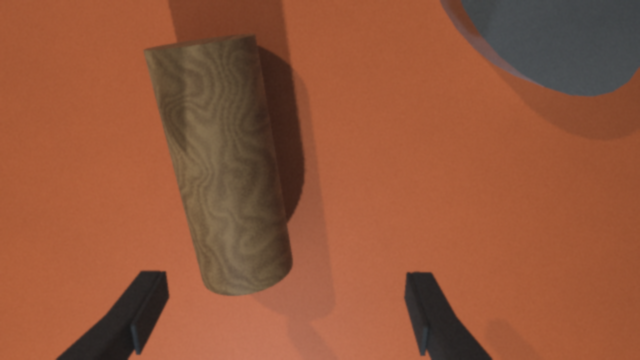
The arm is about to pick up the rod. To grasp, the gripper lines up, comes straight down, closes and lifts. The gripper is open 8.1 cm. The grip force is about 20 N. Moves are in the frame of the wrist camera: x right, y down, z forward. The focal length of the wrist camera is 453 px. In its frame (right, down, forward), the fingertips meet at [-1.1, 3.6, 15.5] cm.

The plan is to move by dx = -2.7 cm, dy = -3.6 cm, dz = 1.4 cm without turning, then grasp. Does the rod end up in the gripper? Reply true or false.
false
